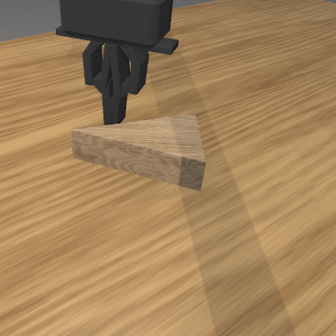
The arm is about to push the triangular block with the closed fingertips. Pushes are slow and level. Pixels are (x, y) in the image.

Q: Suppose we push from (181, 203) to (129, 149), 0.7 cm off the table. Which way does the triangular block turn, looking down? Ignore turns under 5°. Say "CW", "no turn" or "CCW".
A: CW
